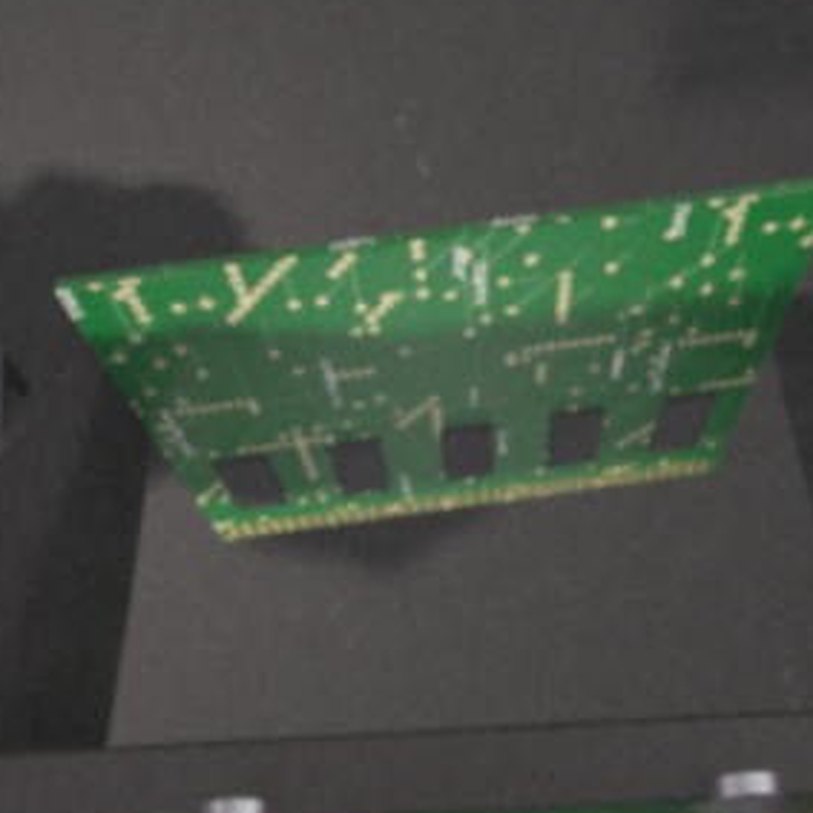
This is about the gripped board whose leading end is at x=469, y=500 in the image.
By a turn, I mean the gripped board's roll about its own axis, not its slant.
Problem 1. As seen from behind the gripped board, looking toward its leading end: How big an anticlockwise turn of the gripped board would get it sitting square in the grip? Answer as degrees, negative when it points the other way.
-5.0
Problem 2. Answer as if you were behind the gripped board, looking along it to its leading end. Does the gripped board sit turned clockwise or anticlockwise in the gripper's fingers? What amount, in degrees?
anticlockwise, 5.0°
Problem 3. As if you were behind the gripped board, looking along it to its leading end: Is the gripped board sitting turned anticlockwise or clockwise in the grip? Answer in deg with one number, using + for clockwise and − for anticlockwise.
-5.0
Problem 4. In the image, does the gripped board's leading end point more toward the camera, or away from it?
away
